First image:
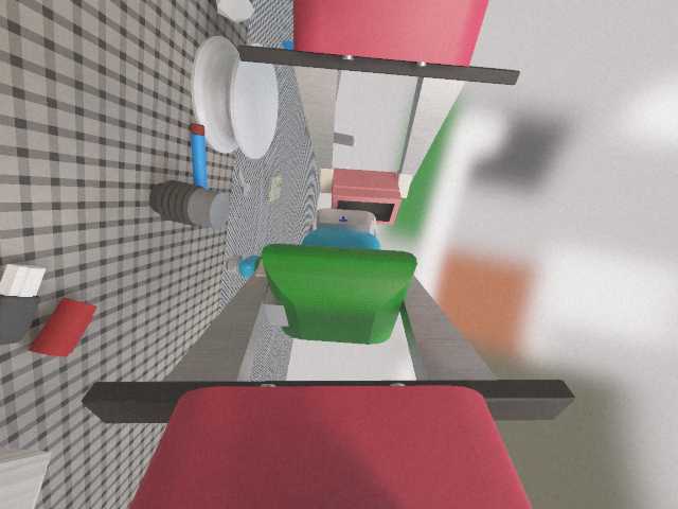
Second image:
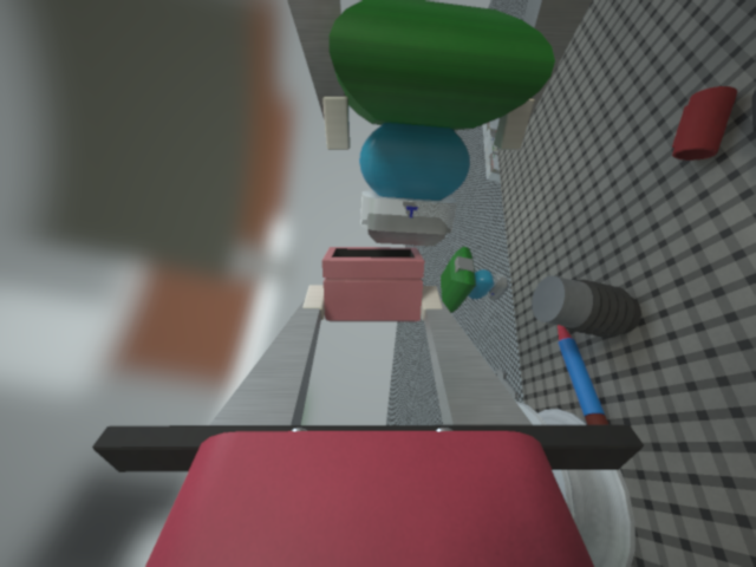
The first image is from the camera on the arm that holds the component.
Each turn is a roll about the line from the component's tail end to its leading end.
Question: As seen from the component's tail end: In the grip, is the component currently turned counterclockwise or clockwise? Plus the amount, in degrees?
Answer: 0°
